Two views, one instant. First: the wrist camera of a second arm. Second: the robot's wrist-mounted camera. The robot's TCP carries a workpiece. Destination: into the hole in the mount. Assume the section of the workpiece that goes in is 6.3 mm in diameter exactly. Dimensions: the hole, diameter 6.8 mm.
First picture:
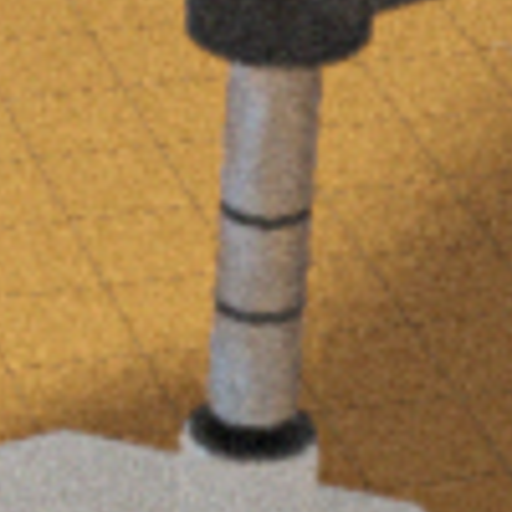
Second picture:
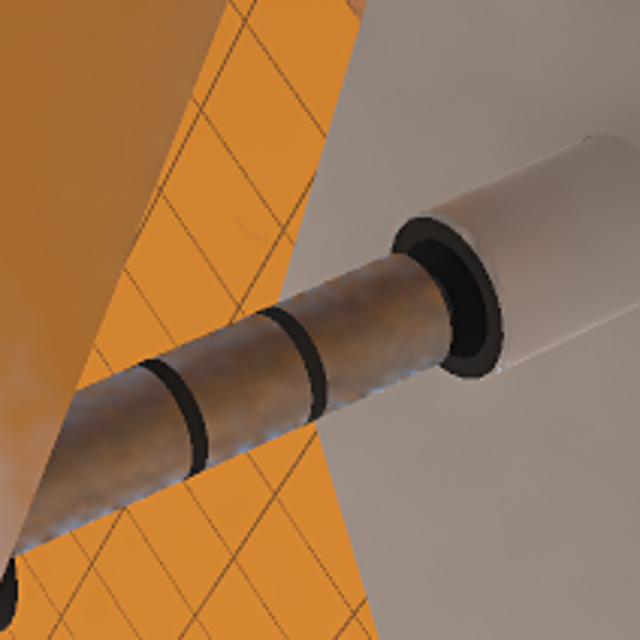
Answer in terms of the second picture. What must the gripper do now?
It's lined up and straight, so guide it straight in.
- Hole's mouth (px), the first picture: [251, 428]
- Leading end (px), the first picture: [251, 412]
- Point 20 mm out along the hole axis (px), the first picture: [270, 179]
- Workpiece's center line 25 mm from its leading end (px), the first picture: [273, 95]
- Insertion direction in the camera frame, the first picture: [0.01, 0.83, 0.55]
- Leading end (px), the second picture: [426, 303]
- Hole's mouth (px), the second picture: [446, 298]
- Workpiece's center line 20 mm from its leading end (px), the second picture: [114, 442]
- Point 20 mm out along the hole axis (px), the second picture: [138, 439]
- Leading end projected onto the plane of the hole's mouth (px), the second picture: [444, 295]
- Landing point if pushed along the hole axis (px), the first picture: [250, 427]
